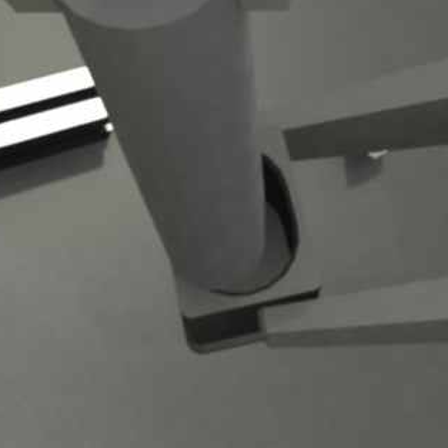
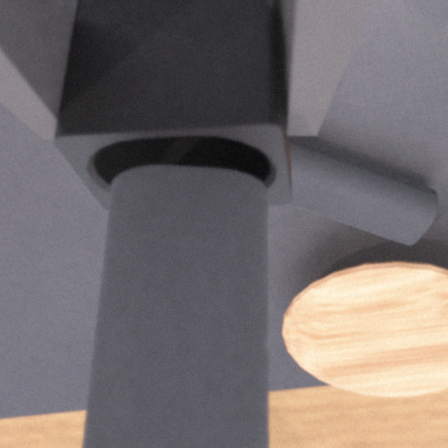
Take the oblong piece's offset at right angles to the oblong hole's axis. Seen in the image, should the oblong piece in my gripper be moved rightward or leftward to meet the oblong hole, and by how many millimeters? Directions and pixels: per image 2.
Leftward, 1.7 mm
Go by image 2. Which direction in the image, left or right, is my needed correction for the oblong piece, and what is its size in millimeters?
Left, 1.7 mm
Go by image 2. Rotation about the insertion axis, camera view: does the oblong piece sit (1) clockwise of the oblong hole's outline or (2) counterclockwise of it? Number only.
1
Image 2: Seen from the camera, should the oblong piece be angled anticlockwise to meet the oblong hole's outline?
Yes
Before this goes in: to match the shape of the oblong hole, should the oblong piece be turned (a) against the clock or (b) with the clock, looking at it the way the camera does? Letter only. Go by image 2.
a
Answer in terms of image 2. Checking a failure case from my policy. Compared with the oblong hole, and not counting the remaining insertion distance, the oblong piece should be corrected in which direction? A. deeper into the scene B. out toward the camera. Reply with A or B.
B
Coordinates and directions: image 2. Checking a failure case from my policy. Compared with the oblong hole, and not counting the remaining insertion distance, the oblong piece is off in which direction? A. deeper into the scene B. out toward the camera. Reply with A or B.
A
